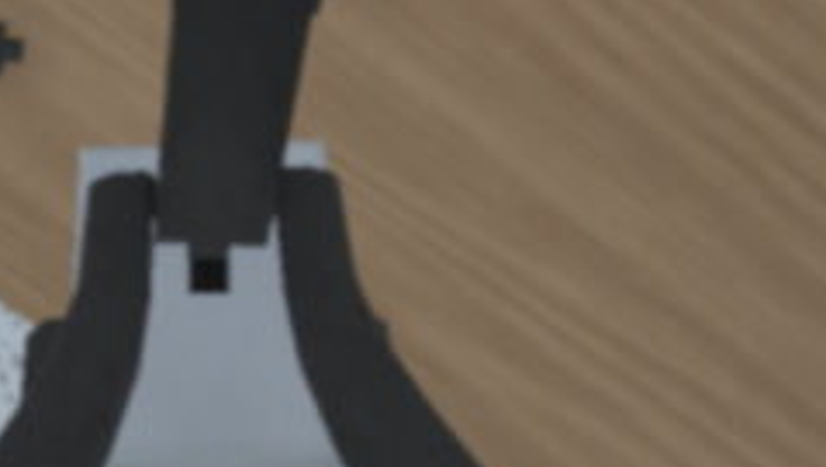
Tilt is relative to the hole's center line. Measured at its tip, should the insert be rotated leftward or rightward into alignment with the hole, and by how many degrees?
Rightward, 5°
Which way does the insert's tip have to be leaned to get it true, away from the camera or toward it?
Away
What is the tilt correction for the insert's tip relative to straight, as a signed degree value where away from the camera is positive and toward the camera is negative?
+4°
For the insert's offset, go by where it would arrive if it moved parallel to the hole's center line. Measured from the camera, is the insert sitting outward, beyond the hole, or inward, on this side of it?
Inward
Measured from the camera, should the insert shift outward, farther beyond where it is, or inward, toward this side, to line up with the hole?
Outward
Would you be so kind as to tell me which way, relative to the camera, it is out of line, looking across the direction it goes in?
Toward the camera
